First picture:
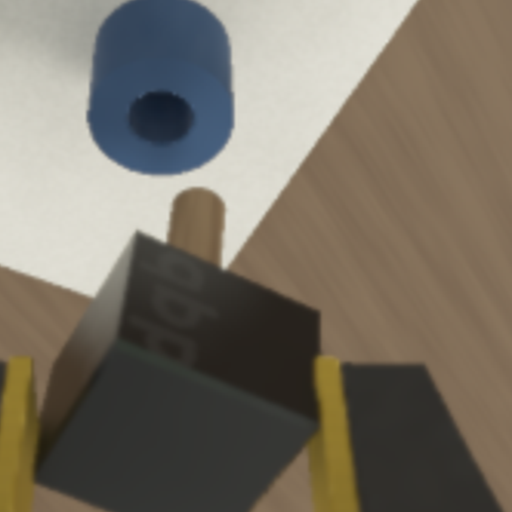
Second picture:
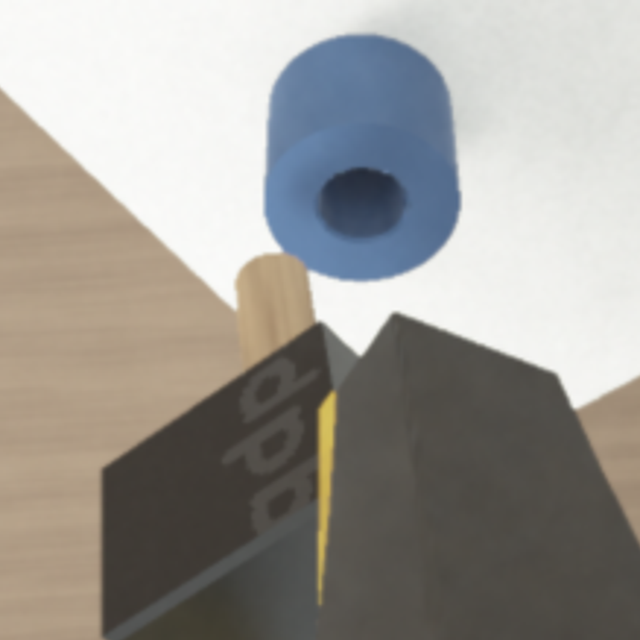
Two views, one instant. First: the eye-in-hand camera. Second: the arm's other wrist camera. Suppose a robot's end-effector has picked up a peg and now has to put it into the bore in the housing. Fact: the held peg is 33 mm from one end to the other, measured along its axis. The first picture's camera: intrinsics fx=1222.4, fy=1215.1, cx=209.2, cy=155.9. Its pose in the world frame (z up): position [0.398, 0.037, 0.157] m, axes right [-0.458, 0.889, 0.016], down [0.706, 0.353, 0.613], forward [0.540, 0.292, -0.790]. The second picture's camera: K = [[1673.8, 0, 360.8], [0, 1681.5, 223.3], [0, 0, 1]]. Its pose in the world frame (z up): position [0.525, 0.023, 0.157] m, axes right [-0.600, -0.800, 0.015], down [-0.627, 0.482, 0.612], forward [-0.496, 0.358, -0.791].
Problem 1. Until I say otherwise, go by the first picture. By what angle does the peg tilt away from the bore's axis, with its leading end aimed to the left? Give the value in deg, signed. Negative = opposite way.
-5

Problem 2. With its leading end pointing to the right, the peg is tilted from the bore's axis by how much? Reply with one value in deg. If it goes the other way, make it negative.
5

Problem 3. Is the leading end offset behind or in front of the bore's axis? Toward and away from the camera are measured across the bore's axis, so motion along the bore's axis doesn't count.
Behind

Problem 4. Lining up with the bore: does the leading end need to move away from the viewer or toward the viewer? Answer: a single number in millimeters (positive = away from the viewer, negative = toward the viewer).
-5.4

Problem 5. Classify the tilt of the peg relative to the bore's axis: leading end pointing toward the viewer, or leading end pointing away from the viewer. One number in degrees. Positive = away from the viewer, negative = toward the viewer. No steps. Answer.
5

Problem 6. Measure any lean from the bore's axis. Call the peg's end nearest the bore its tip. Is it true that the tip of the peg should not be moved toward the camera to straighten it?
No
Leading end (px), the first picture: (198, 207)
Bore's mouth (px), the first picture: (160, 119)
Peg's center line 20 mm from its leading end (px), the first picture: (182, 342)
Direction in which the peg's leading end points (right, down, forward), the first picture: [0.06, -0.54, 0.84]
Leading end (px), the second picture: (271, 279)
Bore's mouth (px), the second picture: (362, 205)
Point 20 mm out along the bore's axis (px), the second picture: (366, 391)
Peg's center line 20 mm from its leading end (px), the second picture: (298, 476)
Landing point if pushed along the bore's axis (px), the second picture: (274, 216)
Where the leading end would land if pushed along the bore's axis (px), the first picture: (198, 161)
